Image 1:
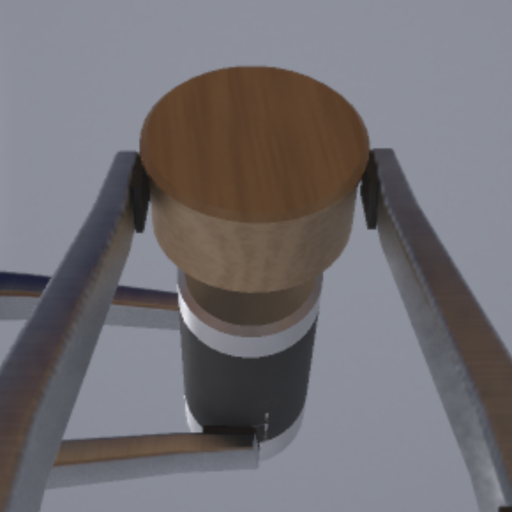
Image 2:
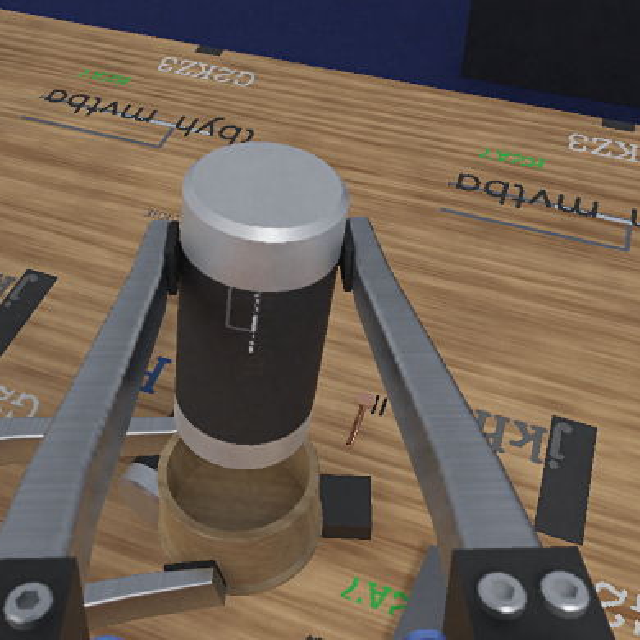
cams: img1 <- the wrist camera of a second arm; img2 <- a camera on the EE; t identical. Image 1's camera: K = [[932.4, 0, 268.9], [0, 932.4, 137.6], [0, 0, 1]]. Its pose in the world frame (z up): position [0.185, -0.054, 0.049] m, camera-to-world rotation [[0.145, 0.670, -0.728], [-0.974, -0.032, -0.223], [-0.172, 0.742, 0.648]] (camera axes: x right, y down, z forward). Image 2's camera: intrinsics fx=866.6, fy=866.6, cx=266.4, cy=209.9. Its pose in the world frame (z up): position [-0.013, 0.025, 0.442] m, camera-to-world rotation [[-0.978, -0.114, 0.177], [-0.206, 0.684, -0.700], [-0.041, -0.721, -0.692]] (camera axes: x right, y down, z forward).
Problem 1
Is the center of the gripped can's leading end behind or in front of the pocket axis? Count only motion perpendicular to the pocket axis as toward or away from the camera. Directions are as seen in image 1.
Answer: Behind

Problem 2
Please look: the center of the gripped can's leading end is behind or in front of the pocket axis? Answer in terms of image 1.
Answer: Behind

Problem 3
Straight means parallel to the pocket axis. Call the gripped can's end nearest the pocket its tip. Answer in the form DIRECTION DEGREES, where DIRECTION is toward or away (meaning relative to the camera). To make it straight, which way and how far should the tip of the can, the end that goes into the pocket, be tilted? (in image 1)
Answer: away 6

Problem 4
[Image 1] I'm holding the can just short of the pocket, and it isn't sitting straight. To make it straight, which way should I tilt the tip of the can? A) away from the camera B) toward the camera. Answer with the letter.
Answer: A
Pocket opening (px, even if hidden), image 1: (252,213)
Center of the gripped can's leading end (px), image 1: (250,268)
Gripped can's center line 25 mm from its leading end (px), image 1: (248,318)
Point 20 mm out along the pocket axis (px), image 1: (250,267)
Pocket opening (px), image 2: (238,467)
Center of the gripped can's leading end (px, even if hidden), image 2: (241,417)
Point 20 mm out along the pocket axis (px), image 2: (236,422)
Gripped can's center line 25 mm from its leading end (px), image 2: (248,355)
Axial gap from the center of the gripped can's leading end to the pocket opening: 23 mm
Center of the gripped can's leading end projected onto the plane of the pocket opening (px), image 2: (243,468)
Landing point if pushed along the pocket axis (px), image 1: (252,209)
